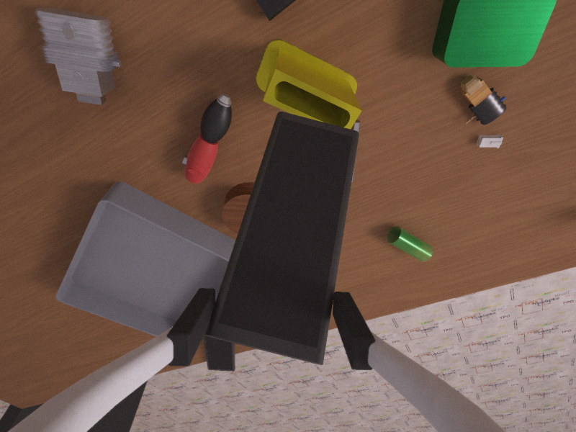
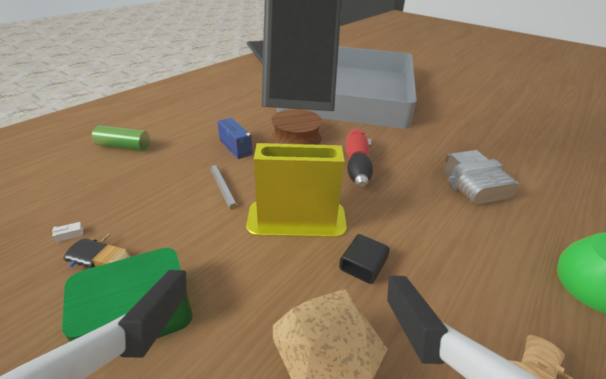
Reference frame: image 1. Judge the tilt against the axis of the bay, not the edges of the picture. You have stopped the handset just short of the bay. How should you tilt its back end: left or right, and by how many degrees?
Right, 16°
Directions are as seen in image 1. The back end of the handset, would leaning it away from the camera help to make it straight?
No
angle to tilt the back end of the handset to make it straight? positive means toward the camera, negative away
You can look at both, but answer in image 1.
+21°
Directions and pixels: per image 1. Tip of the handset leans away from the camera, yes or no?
No
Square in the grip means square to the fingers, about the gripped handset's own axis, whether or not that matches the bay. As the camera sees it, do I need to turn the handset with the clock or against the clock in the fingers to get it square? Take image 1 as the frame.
against
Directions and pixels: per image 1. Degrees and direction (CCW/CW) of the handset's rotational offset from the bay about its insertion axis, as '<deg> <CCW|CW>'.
14 CCW
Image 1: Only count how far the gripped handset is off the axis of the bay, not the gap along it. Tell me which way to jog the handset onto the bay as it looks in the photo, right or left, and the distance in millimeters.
Left, 1.3 millimeters
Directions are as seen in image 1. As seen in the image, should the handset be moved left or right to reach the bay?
Left
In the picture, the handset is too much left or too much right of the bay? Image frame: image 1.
Too much right
